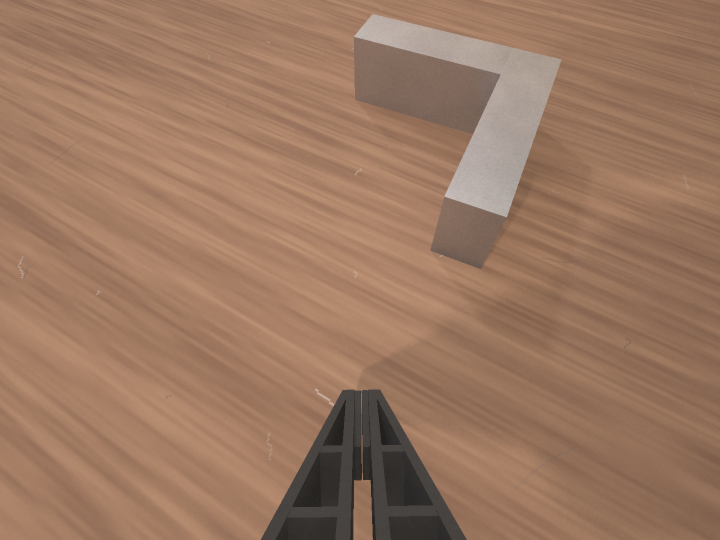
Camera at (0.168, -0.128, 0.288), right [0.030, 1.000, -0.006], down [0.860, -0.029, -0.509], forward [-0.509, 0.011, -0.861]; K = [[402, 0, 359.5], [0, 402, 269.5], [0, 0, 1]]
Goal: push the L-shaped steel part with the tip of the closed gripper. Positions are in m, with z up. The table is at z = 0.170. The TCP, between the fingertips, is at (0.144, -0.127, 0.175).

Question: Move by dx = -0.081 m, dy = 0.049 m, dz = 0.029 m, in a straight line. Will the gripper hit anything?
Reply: Yes

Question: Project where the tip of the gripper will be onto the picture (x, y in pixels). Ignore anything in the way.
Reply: (507, 111)

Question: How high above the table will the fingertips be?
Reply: 0.034 m

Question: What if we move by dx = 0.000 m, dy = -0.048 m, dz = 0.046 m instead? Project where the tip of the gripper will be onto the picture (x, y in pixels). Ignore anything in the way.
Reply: (77, 353)

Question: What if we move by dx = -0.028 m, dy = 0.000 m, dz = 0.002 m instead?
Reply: (358, 308)
